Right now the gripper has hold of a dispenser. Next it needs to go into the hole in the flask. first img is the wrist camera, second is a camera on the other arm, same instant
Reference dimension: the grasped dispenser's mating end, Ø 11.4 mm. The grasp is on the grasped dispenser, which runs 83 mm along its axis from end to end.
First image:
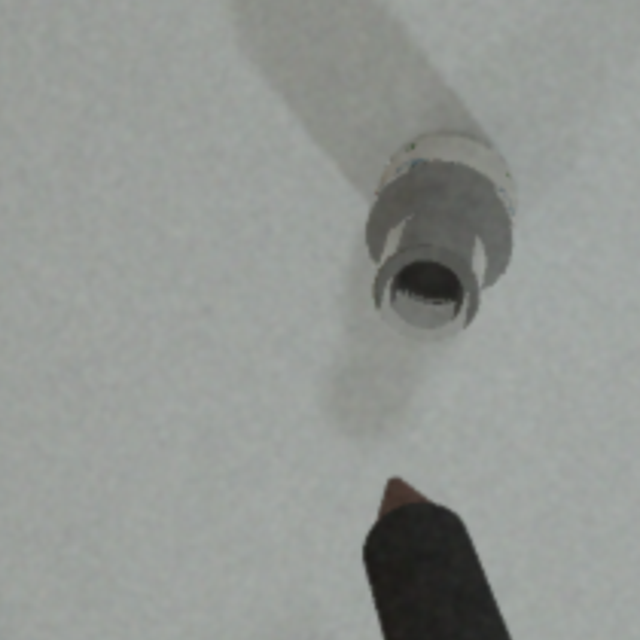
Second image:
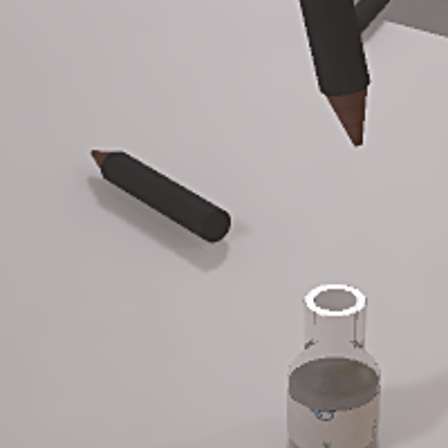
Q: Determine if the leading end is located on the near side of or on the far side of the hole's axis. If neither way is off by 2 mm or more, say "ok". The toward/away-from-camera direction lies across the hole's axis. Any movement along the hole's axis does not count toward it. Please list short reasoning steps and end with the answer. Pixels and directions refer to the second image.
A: The second image: leading end at [358, 144], hole at [335, 299]
The first image: leading end at [394, 483], hole at [426, 295]
Let g be the gap along the axis, d the offset away from the second image's camera, and s the offset to the right in the second image
s ≈ 5.2 mm
In the second image it looks 41.2 mm out along the axis: 0.85 g + 0.53 d = 41.2
In the first image it looks 1.5 mm across the axis (right is positive): 0.75 d - 0.66 s = 1.5
Solving: g = 44.4 mm, d = 6.6 mm
Final answer: Far side

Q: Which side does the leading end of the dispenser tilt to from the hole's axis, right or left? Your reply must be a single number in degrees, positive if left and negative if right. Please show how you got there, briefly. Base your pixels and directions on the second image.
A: Leading end at [358, 144]
30 mm back along its center line: [333, 33]
If it were straight, that would be at [361, 36]
The difference has a component of 27.4 px left
At about 3.99 px/mm, that's 27.4 / 3.99 = 6.9 mm
Its rear end leans asin(6.9 / 30) = 13° that way, so its leading end points right
Final answer: -13

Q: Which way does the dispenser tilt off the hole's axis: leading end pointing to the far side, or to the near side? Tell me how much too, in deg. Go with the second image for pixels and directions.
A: Near side, 9°
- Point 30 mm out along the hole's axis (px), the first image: [407, 379]
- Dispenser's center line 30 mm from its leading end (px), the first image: [438, 614]
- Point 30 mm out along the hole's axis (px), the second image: [337, 204]
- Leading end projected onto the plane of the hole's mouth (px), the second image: [354, 287]
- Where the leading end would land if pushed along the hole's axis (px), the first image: [425, 342]

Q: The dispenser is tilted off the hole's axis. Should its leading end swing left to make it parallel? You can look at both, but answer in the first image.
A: No

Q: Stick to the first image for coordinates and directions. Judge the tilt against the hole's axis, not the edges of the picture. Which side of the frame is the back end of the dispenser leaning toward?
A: Right
